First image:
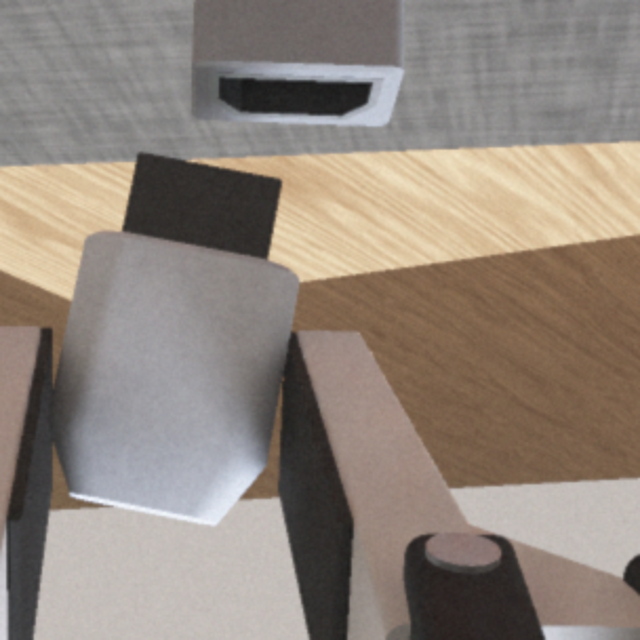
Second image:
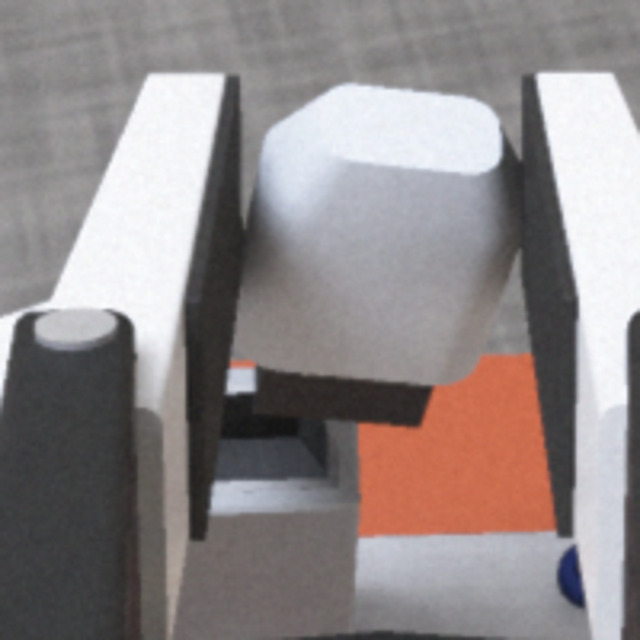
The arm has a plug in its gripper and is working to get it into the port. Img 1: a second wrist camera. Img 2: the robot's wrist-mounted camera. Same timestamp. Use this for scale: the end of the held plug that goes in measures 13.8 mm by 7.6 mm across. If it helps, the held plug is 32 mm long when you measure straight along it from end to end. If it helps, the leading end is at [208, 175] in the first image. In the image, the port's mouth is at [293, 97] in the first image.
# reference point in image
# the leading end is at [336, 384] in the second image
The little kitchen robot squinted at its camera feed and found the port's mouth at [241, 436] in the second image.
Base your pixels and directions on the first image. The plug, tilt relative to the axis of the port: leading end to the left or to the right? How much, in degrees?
Right, 9°
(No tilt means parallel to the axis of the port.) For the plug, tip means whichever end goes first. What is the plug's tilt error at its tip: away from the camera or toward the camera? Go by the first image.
The tip is off by 5° toward the camera.
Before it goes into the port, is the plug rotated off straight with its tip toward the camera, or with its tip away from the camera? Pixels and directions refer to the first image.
It's rotated with its tip toward the camera.
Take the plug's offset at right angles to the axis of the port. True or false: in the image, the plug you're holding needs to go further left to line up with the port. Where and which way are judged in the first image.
False
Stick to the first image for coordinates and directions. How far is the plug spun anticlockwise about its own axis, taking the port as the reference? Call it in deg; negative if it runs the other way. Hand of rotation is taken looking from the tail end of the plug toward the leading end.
-2
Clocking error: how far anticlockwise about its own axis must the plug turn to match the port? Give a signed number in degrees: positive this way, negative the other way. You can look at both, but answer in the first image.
2
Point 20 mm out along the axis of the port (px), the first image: [289, 293]
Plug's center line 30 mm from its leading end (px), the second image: [405, 148]
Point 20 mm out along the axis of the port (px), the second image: [240, 312]
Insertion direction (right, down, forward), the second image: [-0.05, 0.69, 0.73]
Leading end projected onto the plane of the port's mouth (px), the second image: [334, 434]
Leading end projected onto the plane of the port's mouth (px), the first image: [212, 94]
